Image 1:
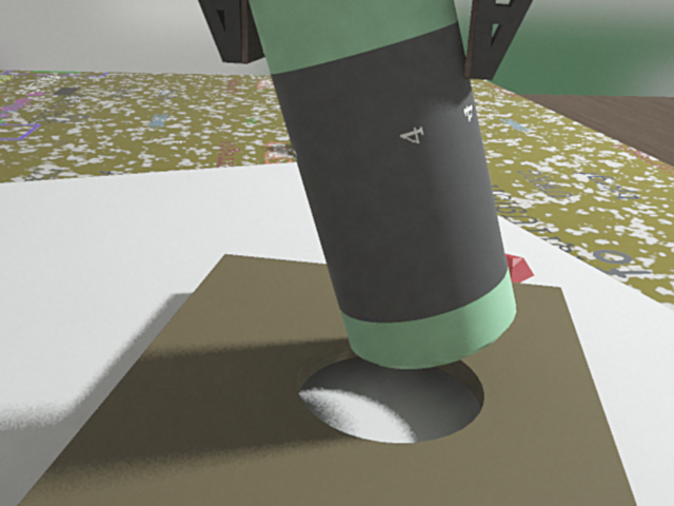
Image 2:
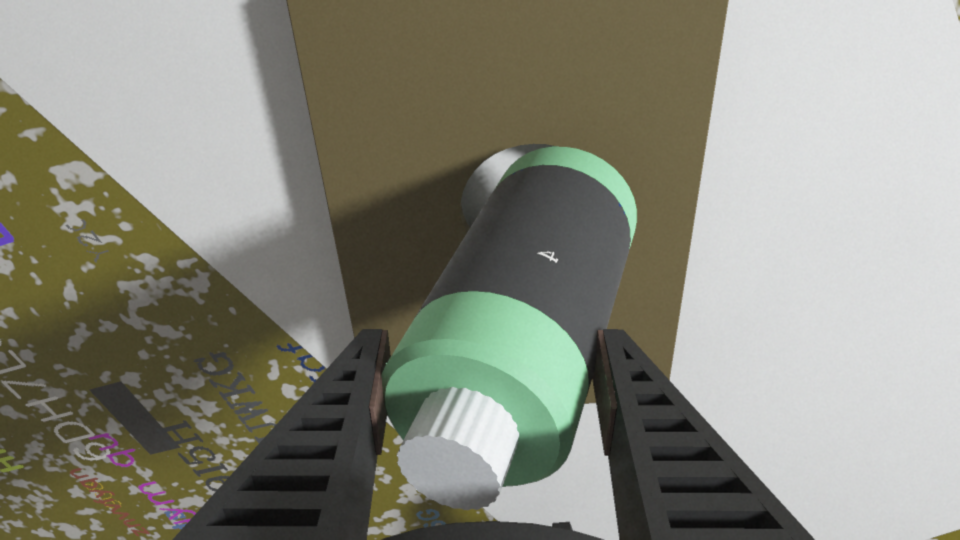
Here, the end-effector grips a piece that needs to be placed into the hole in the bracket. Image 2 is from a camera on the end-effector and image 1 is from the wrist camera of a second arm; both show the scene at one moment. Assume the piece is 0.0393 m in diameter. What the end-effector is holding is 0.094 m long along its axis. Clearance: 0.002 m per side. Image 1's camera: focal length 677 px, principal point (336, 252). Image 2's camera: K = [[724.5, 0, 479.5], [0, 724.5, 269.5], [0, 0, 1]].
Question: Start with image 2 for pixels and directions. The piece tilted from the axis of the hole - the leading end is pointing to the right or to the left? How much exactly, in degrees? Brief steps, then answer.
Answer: Leading end at (566, 208)
50 mm back along its center line: (516, 320)
If it were straight, that would be at (585, 327)
The difference has a component of 67.8 px to the left
At about 4.5 px/mm, that's 67.8 / 4.5 = 15.1 mm
Its tail end leans asin(15.1 / 50) = 18° that way, so its leading end points to the right
=> Right, 18 degrees
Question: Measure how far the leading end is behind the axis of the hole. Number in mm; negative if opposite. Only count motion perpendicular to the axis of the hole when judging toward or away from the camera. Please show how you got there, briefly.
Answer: Image 2: leading end at (566, 208), hole at (533, 209)
Image 1: leading end at (432, 328), hole at (390, 383)
Let g be the gap along the axis, d the offset away from image 2's camera, and s the offset to the right in image 2
s ≈ 9.3 mm
In image 2 it looks 0.4 mm out along the axis: 0.53 g + 0.85 d - 0.03 s = 0.4
In image 1 it looks 13.5 mm out along the axis: 0.84 g - 0.54 d + 0.04 s = 13.5
Solving: g = 11.5 mm, d = -6.4 mm
=> -6.4
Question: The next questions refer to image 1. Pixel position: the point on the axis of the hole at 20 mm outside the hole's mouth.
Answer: (396, 306)
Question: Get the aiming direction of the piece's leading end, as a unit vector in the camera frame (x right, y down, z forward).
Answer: [0.26, 0.91, 0.32]
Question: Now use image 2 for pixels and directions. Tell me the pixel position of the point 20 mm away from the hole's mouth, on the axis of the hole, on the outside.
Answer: (536, 248)
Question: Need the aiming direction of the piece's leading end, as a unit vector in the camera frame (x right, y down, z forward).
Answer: [0.32, -0.57, 0.76]
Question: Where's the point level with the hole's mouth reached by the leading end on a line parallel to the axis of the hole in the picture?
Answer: (562, 187)
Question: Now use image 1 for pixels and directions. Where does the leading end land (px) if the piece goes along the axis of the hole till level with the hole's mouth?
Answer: (427, 370)
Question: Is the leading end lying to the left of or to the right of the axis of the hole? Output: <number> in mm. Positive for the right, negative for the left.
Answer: 8.6
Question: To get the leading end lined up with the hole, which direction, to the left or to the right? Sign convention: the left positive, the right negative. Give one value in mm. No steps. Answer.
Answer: 8.6
